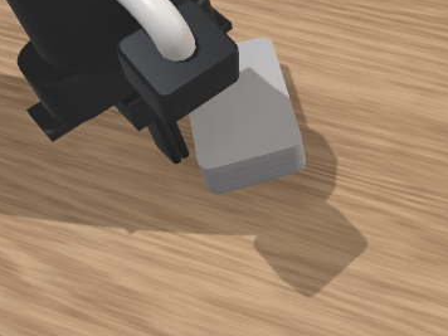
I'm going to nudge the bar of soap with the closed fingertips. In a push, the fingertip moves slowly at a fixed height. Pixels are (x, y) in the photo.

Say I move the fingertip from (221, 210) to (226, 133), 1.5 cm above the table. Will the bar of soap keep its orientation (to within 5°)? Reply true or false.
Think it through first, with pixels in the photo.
In the photo, it goes mostly up.
The center of mass is at (241, 111).
The push's line passes left of the center of mass.
Pushing up, left of the center of mass, turns it clockwise.
Answer: false
